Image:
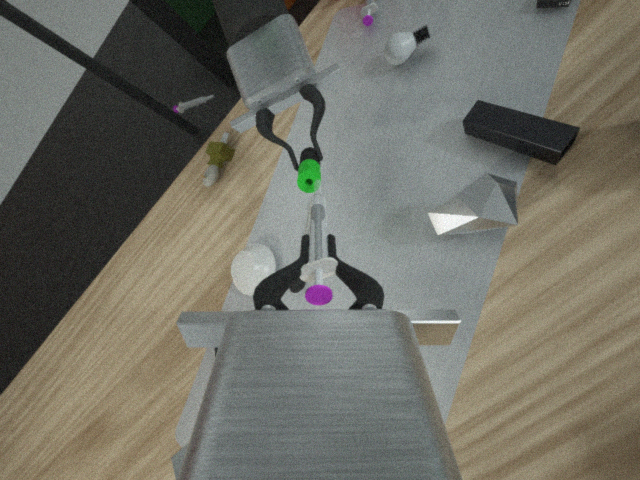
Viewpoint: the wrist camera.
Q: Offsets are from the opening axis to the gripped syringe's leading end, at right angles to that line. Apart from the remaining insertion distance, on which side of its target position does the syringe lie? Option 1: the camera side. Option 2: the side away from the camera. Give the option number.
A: 1
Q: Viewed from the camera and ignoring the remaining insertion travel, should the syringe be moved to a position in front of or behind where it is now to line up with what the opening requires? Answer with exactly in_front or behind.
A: behind
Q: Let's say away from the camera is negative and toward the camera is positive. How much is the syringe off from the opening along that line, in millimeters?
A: +3 mm
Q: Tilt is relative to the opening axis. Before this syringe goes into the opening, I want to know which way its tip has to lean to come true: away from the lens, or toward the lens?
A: Away from the lens
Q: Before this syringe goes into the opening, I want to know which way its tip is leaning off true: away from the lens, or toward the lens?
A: Toward the lens
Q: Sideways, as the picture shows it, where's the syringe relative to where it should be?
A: Too far right
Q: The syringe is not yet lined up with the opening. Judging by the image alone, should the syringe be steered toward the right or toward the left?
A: Toward the left
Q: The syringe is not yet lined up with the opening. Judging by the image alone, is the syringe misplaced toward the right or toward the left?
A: Toward the right
